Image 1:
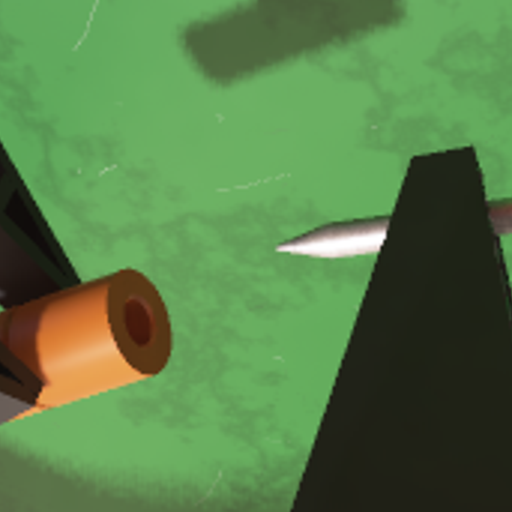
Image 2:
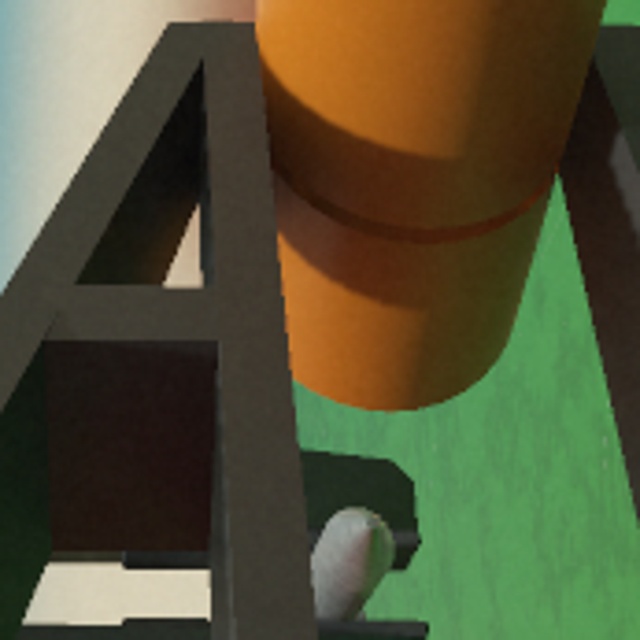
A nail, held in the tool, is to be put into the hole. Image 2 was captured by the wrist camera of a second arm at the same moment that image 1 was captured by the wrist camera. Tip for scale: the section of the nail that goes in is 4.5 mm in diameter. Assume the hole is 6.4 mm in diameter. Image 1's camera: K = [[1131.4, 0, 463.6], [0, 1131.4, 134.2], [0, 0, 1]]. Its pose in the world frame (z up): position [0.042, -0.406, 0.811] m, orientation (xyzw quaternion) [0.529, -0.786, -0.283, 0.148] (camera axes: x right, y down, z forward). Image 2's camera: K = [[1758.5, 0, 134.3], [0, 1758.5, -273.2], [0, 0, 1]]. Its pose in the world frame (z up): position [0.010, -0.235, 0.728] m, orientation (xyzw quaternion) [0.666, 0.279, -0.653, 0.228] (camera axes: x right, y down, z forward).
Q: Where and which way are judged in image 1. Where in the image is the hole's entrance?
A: [140, 321]
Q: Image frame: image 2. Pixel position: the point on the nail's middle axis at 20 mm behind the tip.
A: [334, 586]
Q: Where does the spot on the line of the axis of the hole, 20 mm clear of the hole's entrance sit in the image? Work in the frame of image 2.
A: [343, 456]
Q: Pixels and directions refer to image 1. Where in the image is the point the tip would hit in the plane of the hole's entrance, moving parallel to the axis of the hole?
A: [130, 297]
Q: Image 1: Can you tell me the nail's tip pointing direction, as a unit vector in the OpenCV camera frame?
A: [-0.98, 0.15, 0.13]
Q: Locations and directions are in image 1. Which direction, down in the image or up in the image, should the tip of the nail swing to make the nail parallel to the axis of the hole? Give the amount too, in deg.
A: 10° down
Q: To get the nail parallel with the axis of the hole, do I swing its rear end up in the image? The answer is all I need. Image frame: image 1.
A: Yes
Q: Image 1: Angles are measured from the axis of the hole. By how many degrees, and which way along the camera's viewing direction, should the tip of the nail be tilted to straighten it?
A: 7° away from the camera
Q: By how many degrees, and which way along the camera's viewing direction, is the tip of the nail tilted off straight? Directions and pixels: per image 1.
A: 7° toward the camera
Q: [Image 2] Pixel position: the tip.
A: [371, 523]
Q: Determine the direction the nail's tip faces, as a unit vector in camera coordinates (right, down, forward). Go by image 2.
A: [0.02, -0.58, -0.81]
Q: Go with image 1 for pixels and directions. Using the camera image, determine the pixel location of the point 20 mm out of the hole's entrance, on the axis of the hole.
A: [273, 277]
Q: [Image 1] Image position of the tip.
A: [277, 247]
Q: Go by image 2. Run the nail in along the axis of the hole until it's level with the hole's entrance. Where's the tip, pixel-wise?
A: [412, 332]
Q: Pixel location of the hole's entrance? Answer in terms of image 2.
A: [375, 278]
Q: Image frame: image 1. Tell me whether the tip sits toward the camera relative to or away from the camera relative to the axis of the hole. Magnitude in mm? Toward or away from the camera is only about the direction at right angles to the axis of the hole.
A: 0.5 mm toward
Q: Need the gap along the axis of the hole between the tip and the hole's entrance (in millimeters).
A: 22.1
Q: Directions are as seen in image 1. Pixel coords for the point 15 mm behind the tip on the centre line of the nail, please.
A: [392, 231]
